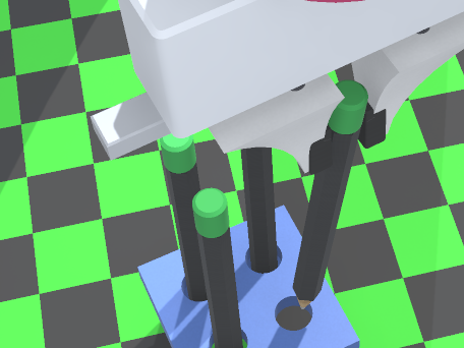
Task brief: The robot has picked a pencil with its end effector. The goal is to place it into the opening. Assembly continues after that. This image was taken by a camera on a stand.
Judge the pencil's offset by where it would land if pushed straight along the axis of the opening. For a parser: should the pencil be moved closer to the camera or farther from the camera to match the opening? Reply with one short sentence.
It should be moved closer to the camera.

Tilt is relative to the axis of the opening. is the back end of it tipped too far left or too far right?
right

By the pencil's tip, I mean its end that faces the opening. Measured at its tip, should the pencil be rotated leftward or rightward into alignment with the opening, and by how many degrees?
Rightward, 5.8°

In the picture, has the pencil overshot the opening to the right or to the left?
It has overshot to the right.

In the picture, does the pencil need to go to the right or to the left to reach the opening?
It needs to go to the left.

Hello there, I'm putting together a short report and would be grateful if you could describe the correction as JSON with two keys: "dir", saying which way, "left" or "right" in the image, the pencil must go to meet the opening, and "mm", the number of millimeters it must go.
{"dir": "left", "mm": 3}

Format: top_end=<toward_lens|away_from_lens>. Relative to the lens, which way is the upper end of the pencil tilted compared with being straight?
top_end=toward_lens
